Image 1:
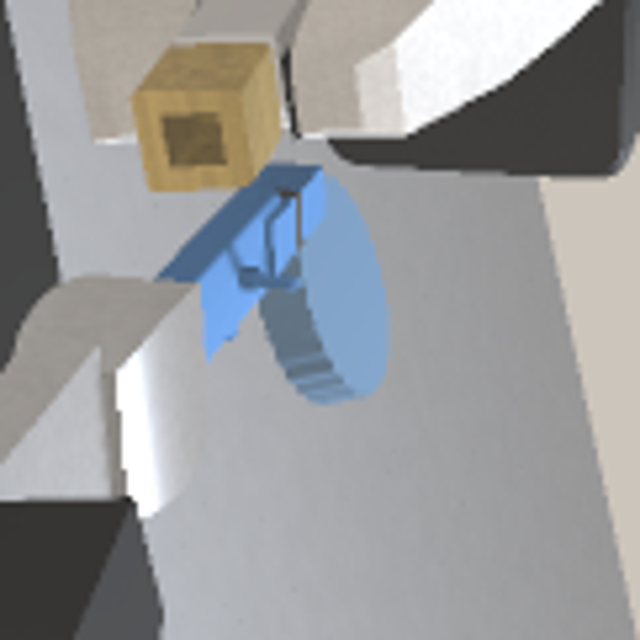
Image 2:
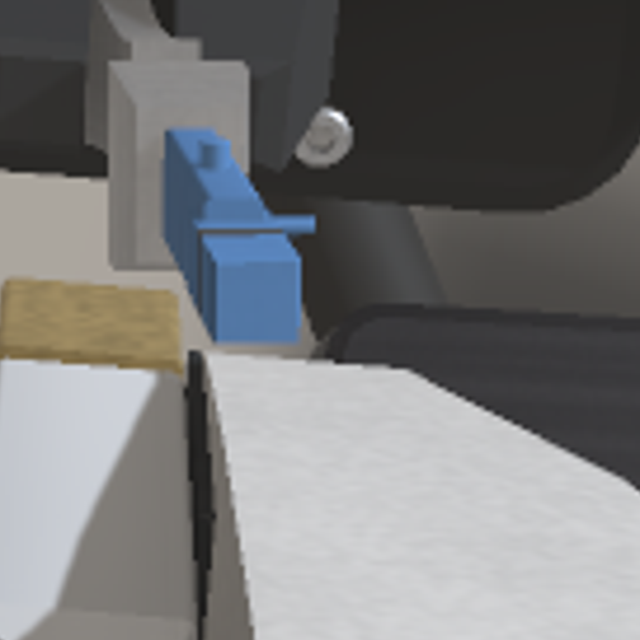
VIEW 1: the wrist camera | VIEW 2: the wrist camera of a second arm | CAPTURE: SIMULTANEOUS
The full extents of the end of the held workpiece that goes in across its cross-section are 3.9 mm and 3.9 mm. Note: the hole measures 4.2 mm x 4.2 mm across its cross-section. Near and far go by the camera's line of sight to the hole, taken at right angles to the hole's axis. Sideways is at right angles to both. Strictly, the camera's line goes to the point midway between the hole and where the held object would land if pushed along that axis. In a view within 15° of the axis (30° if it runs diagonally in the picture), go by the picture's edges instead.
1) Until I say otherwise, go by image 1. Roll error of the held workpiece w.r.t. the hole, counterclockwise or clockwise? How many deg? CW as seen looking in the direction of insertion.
clockwise, 4°

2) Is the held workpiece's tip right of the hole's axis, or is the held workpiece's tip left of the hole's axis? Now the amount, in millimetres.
right, 8 mm

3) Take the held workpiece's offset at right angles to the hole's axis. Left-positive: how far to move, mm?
8 mm

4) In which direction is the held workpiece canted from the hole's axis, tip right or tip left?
right

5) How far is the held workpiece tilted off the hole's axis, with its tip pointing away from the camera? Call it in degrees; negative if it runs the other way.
1
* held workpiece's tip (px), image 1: (298, 188)
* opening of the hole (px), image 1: (193, 141)
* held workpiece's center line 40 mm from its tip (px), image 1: (51, 464)
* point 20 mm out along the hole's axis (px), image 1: (106, 275)
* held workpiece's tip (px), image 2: (257, 302)
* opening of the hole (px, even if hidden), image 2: (83, 367)
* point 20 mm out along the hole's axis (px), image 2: (88, 234)
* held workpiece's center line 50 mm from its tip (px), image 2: (142, 105)
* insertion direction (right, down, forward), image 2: [-0.04, 0.20, -0.98]
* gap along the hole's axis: 2 mm
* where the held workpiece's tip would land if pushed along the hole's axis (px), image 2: (259, 314)
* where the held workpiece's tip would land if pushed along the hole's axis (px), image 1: (303, 178)
